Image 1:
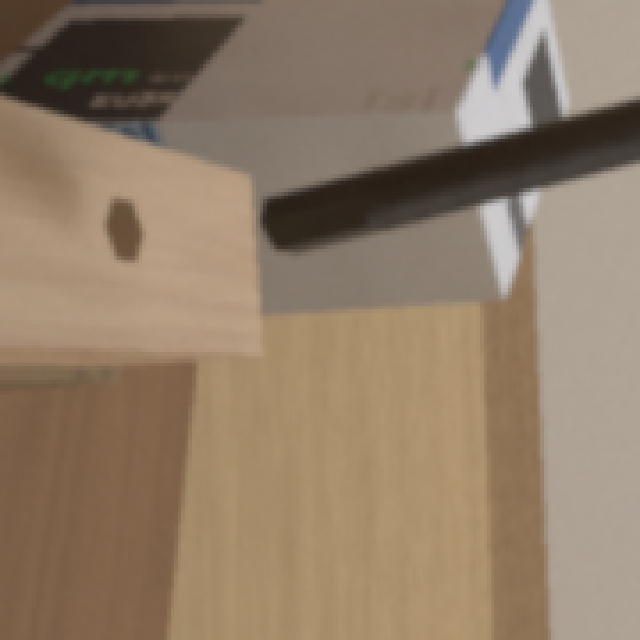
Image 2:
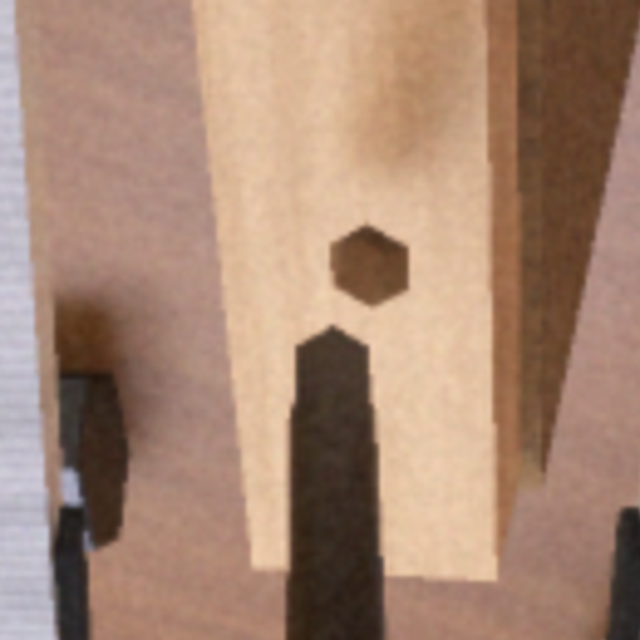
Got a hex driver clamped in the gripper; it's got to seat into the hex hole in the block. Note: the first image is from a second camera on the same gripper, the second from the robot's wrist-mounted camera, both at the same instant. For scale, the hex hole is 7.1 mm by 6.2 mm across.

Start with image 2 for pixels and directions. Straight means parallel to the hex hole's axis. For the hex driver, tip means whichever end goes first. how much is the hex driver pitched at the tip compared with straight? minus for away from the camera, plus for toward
-14°
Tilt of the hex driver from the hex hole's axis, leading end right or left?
Left
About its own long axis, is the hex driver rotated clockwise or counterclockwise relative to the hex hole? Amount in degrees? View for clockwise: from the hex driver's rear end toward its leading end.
4 deg clockwise
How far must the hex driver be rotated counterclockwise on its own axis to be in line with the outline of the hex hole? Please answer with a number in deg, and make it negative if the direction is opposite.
4
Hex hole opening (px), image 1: (124, 229)
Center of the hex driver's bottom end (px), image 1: (276, 227)
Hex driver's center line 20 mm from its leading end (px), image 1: (472, 175)
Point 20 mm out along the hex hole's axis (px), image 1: (350, 218)
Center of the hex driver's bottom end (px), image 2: (332, 364)
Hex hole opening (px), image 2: (369, 266)
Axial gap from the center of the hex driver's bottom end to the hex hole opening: 13 mm
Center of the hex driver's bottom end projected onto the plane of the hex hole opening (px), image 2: (362, 265)
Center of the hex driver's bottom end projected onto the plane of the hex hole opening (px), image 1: (124, 235)
